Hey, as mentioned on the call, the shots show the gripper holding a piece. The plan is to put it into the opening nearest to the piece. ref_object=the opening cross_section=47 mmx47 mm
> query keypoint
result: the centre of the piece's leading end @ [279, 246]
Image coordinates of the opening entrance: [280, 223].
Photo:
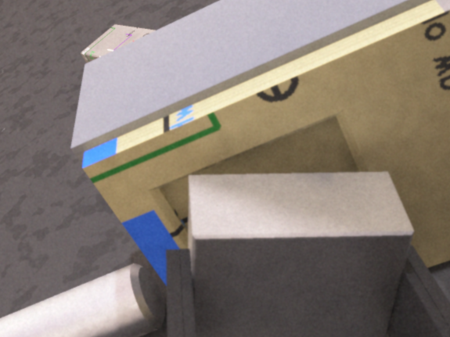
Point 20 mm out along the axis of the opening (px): [291, 277]
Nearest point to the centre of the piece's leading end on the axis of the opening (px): [284, 245]
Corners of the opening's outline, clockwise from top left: [158, 193], [337, 120], [392, 252], [233, 308]
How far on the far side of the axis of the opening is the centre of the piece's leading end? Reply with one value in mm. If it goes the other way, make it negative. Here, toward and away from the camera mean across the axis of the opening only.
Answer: 0
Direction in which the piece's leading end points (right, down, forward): [-0.02, -0.61, 0.79]
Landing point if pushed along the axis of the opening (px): [275, 225]
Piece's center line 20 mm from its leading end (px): [291, 304]
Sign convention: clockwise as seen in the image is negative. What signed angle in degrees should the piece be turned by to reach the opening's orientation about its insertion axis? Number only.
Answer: 26
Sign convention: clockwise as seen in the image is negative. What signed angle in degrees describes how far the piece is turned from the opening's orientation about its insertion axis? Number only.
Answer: -26
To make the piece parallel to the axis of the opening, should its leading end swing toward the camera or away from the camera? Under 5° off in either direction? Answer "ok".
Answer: ok
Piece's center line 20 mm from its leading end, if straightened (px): [291, 304]
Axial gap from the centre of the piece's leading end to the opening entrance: 8 mm
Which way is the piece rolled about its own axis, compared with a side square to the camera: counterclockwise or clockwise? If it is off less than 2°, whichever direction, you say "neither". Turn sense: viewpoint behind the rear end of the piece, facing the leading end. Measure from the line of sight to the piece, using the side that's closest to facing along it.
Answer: Clockwise
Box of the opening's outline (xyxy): [158, 120, 392, 308]
